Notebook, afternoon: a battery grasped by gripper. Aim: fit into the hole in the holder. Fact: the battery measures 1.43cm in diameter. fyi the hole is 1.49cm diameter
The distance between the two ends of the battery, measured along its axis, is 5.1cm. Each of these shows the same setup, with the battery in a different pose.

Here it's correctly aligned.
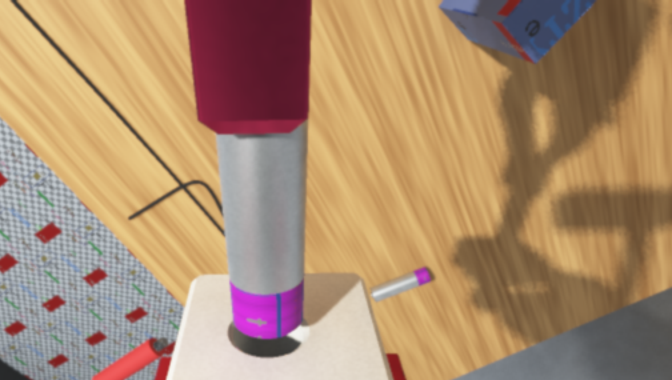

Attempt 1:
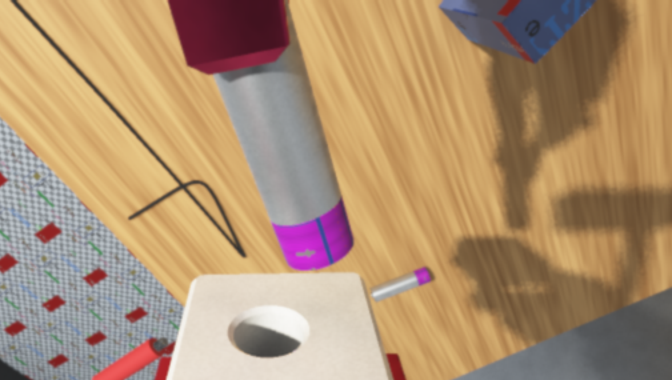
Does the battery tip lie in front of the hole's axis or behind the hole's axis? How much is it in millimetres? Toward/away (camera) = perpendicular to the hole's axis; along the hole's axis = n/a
8.8 mm behind
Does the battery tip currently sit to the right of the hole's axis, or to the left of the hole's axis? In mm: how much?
10.4 mm right

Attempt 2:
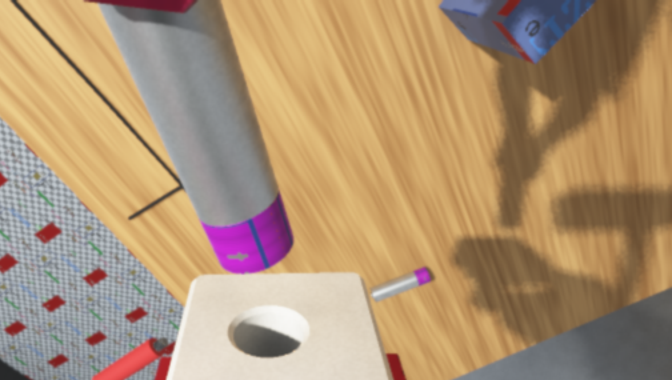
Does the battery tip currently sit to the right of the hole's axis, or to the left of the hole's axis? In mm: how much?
1.7 mm left

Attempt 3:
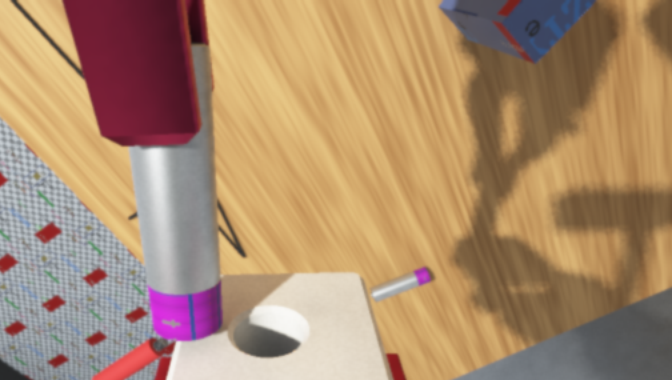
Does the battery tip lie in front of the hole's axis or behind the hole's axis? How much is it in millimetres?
3.2 mm behind
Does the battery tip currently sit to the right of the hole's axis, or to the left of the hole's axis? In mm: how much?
16.4 mm left

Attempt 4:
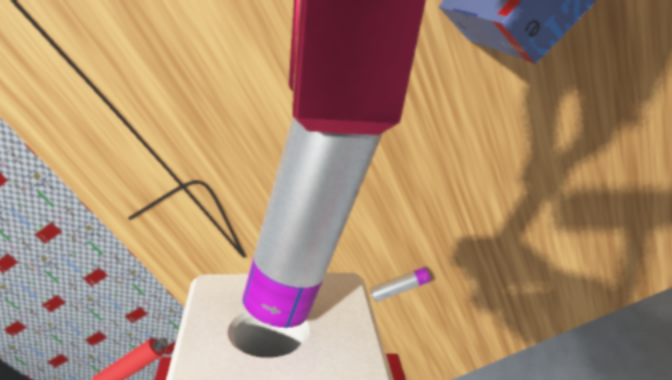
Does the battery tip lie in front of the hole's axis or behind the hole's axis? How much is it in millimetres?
2.8 mm behind
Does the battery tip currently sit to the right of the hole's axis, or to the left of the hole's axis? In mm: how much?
1.5 mm right

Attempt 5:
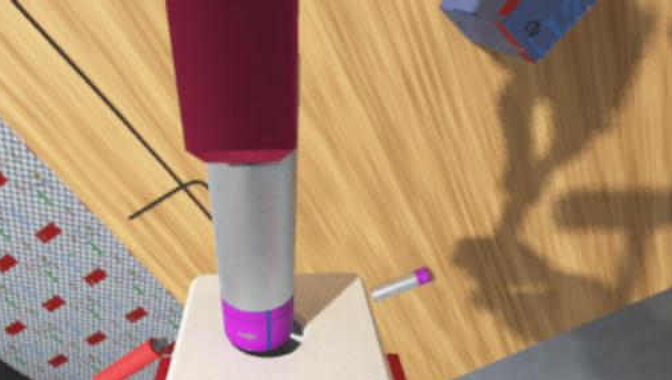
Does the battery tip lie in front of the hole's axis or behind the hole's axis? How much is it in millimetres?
0.2 mm behind
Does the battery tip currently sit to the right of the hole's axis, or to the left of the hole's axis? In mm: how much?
2.0 mm left
